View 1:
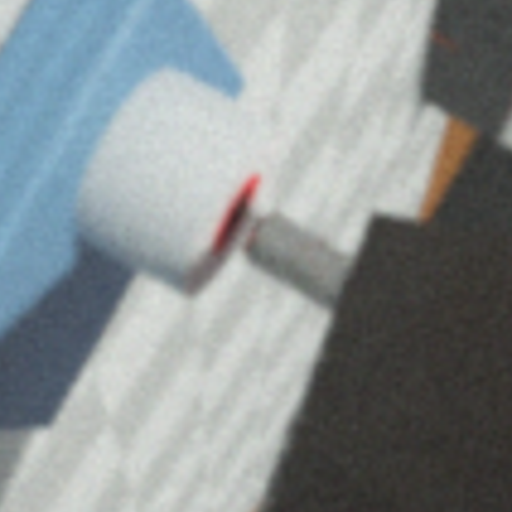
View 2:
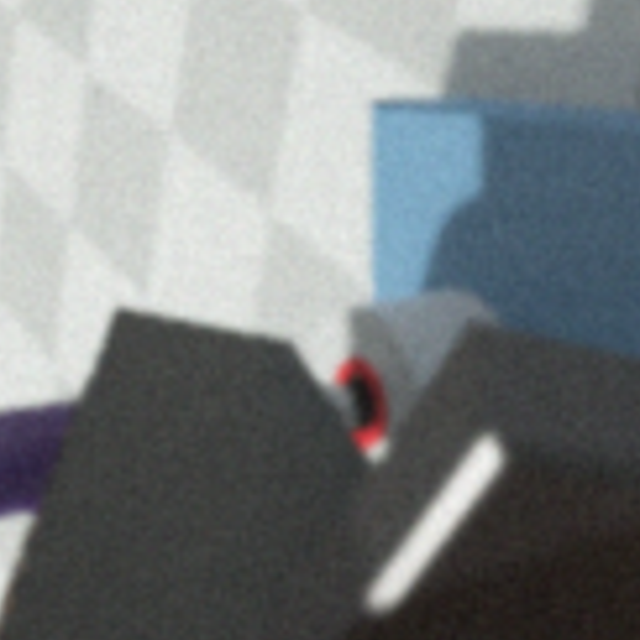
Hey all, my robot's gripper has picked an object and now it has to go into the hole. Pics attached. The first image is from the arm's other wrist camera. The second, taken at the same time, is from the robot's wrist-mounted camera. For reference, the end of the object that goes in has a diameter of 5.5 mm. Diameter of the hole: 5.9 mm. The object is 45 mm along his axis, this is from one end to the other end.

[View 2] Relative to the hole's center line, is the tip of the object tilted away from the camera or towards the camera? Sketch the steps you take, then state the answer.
If it were straight, the object would be seen about 56° from end-on
It's seen about 54° from end-on
Its tail end leans 56 - 54 = 2° towards the camera, so its tip points away from the camera
Final answer: Away

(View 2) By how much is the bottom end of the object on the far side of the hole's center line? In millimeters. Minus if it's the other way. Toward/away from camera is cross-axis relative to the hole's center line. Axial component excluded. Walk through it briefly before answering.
View 2: tip at [342, 409], hole at [359, 402]
View 1: tip at [253, 231], hole at [235, 214]
Let g be the gap along the axis, d the offset away from view 2's camera, and s the offset downward in view 2
s ≈ 0.3 mm
In view 2 it looks 1.6 mm out along the axis: 0.82 g + 0.57 d = 1.6
In view 1 it looks 0.6 mm across the axis (down is positive): -0.96 d + 0.28 s = 0.6
Solving: g = 2.3 mm, d = -0.5 mm
Final answer: -0.5
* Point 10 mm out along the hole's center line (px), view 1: [328, 266]
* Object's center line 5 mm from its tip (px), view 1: [299, 259]
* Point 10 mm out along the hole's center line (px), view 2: [268, 420]
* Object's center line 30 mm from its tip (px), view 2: [44, 456]
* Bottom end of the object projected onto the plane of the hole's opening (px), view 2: [363, 405]
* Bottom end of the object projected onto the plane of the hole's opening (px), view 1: [231, 219]
